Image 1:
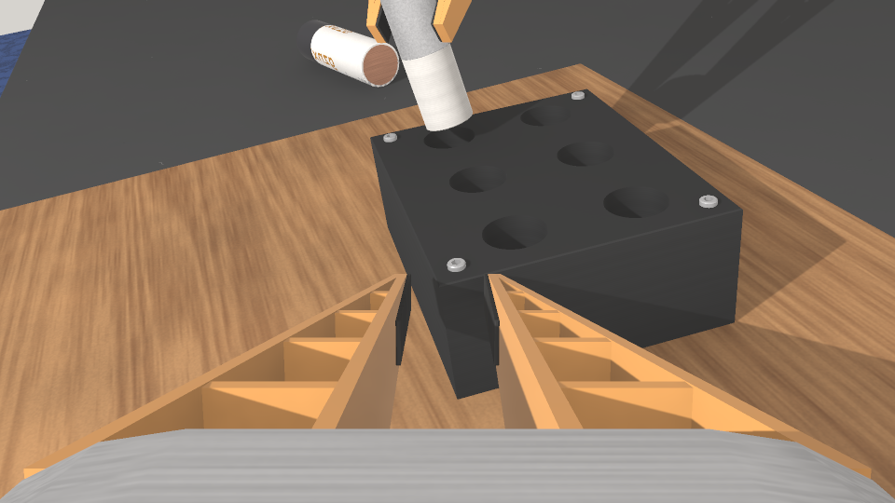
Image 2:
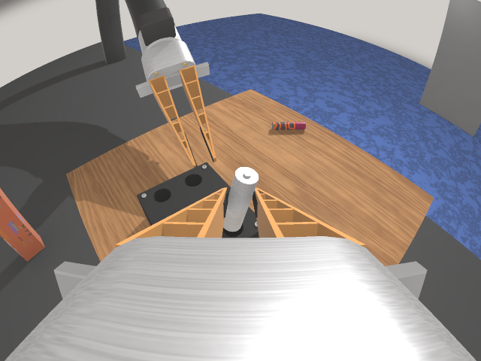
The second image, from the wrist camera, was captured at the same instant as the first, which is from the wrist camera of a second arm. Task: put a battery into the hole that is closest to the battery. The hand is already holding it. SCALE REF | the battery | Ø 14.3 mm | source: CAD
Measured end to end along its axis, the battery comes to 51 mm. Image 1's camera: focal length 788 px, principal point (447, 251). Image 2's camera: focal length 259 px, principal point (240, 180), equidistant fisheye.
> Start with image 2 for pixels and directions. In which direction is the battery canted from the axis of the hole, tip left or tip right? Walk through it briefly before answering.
Tip at (231, 223)
50 mm back along its center line: (247, 174)
If it were straight, that would be at (229, 173)
The difference has a component of 17.9 px right
At about 1.73 px/mm, that's 17.9 / 1.73 = 10.3 mm
Its tail end leans asin(10.3 / 50) = 12° that way, so its tip points left
So: left
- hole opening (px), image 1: (449, 137)
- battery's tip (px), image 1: (449, 121)
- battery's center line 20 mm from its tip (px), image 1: (427, 56)
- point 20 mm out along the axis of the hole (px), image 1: (440, 72)
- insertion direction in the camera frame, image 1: [0.13, 0.84, 0.52]
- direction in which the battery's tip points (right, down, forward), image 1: [0.32, 0.84, 0.43]
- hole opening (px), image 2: (232, 227)
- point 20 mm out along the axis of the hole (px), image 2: (232, 211)
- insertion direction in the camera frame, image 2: [0.00, 0.70, 0.71]
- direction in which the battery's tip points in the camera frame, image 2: [-0.21, 0.69, 0.70]
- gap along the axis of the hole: 5.2 mm
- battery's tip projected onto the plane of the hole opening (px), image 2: (231, 227)
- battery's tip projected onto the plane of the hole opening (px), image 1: (452, 137)
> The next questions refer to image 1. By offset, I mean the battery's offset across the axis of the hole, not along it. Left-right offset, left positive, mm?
-0.9 mm
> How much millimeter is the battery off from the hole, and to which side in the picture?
0.9 mm to the right
